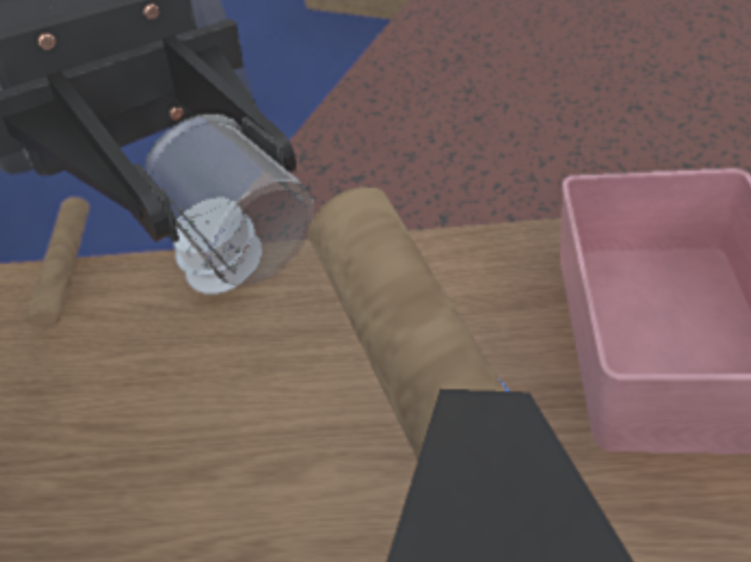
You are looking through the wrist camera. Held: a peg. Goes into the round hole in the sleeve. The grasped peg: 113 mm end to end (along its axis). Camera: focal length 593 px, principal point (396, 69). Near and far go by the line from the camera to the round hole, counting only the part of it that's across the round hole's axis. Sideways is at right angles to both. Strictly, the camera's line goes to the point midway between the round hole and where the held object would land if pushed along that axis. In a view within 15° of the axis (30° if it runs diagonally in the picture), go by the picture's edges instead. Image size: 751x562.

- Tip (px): (344, 211)
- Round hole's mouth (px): (266, 233)
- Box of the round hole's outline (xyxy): [221, 190, 307, 276]
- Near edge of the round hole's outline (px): (239, 212)
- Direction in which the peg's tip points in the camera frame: [-0.48, -0.64, 0.60]
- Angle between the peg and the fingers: 37.0°
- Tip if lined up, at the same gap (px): (282, 249)
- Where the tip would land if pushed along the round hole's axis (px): (328, 197)

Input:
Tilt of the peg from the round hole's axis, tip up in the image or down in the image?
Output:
Up

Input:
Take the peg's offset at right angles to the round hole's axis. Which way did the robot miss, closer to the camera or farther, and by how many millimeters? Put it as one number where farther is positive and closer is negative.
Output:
+8.5 mm

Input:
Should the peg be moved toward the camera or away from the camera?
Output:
toward the camera
